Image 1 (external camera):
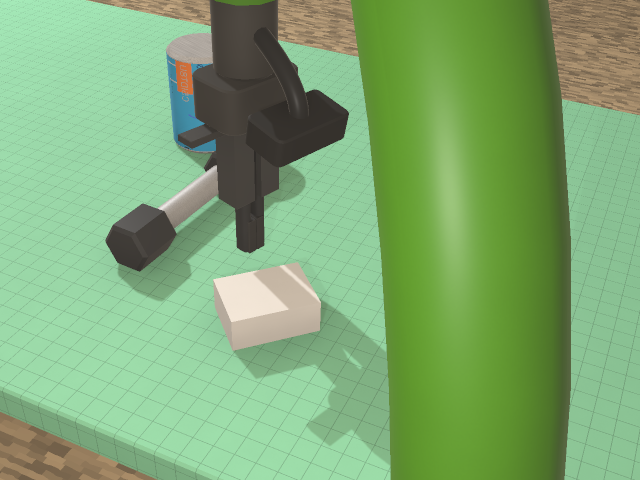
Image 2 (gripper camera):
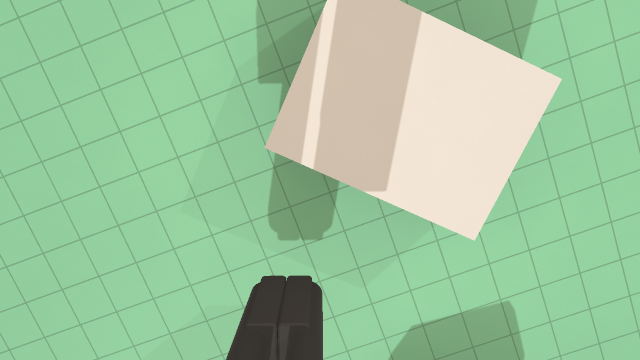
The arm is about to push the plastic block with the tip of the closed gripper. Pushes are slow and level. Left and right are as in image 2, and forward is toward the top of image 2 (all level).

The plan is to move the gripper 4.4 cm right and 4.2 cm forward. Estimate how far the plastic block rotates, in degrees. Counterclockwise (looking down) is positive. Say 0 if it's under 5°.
23
